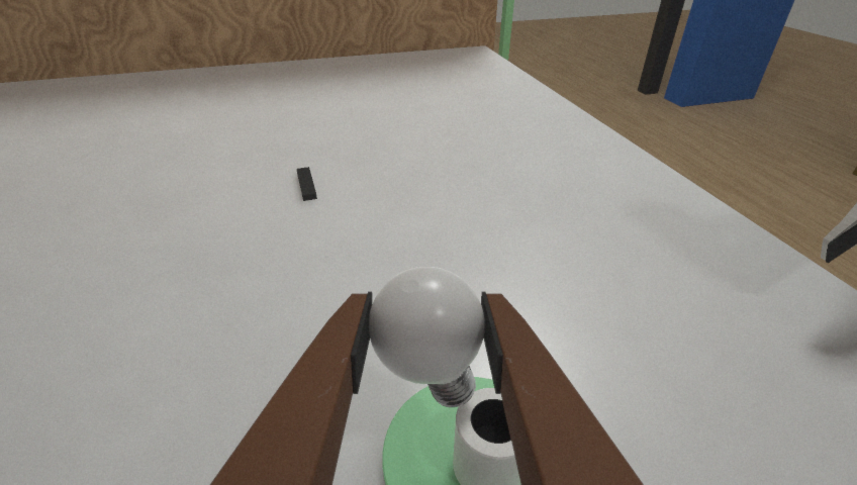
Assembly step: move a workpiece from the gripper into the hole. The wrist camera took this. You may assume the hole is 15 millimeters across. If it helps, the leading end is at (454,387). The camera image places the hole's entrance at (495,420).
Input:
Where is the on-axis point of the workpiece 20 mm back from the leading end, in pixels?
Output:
(437,350)
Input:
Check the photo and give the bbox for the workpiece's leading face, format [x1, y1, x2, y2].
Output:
[432, 368, 475, 408]
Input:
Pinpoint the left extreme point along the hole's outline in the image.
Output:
(470,416)
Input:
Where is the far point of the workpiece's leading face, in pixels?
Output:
(455,368)
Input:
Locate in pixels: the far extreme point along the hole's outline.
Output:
(496,399)
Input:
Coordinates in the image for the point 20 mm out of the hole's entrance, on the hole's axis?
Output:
(502,377)
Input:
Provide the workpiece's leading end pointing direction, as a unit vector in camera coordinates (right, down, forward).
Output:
[0.26, 0.71, 0.65]
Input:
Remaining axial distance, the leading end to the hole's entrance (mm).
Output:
4.3 mm
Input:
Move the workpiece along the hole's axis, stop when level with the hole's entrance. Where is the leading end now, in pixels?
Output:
(453,396)
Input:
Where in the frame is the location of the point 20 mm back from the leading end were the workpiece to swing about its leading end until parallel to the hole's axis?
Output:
(456,343)
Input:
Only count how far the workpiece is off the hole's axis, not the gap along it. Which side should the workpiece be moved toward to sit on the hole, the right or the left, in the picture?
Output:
right
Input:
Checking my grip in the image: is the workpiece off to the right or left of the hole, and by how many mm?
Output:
Left, 13.3 mm
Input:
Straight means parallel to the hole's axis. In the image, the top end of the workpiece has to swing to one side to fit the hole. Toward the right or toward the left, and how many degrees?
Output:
Toward the right, 14°
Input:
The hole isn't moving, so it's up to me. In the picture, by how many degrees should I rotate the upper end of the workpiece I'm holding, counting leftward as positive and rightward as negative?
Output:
-14°
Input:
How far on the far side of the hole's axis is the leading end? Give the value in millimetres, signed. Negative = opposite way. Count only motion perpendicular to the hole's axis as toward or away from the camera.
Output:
6.2
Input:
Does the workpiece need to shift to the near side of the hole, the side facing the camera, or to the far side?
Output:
near
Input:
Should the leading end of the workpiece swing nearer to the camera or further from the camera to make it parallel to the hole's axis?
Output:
Nearer
